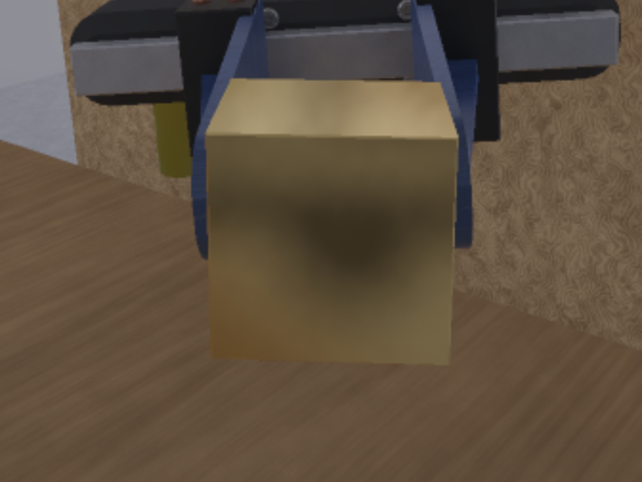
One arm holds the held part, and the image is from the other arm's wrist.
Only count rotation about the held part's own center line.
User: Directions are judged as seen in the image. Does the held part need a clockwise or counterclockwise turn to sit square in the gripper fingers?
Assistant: Counterclockwise
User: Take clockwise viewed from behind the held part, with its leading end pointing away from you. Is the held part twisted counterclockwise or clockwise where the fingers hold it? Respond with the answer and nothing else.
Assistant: Counterclockwise
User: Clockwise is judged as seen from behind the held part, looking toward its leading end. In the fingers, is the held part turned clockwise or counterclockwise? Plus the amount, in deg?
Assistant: 4° counterclockwise
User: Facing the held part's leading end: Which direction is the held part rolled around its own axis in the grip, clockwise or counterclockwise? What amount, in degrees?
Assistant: 4° clockwise
